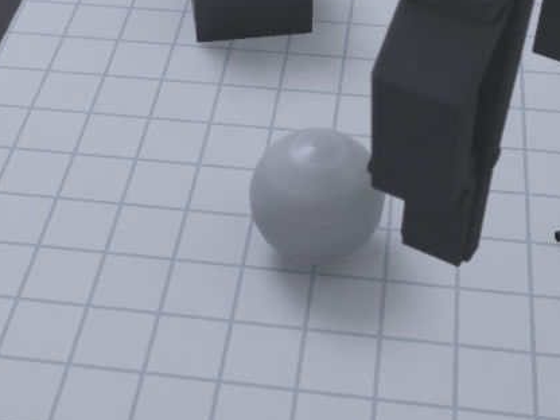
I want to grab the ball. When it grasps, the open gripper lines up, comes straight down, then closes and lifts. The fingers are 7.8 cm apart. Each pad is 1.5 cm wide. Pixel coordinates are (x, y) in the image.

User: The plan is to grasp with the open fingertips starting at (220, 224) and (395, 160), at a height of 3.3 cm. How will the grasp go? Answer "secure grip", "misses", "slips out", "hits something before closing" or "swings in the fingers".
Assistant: secure grip
